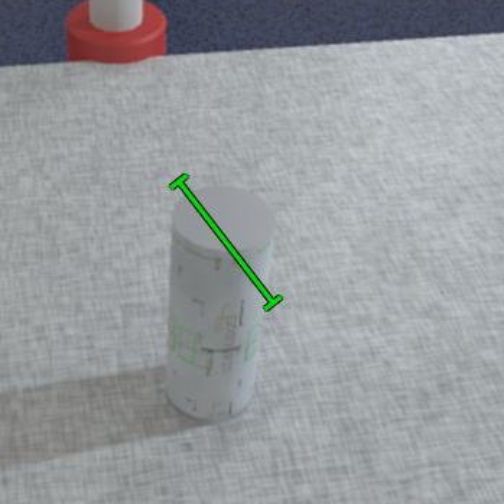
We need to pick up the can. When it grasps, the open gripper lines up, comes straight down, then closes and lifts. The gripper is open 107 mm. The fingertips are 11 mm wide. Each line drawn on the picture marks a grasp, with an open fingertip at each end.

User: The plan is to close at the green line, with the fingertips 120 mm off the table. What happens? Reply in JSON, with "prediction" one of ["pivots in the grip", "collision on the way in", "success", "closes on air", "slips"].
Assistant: {"prediction": "success"}
